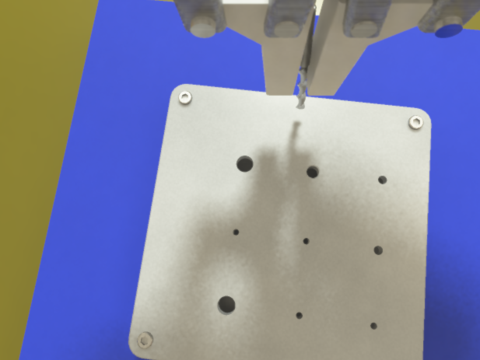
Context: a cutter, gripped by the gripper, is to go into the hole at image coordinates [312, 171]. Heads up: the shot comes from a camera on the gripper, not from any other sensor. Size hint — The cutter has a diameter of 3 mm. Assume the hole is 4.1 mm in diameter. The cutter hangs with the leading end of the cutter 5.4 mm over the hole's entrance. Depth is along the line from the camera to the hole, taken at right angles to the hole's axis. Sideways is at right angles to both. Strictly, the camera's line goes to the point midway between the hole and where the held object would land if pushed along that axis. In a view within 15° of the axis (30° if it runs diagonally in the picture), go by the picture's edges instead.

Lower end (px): [300, 107]
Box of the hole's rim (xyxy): [306, 165, 319, 177]
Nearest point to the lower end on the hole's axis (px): [315, 168]
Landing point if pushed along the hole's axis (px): [298, 112]
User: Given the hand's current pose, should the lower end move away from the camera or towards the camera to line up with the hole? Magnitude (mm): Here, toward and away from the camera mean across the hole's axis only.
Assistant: Towards, 17 mm
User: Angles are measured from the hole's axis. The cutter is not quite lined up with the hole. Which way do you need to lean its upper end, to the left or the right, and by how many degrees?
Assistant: To the right, 5°
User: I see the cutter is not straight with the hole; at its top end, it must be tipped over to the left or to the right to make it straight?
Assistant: It must be tipped to the right.
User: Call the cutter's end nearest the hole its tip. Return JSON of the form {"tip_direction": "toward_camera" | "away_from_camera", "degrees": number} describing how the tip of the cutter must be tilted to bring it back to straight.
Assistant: {"tip_direction": "away_from_camera", "degrees": 4}
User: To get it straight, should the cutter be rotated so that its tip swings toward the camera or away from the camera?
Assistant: Away from the camera
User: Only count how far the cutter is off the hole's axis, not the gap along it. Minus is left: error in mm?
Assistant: -12 mm
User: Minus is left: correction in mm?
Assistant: 12 mm
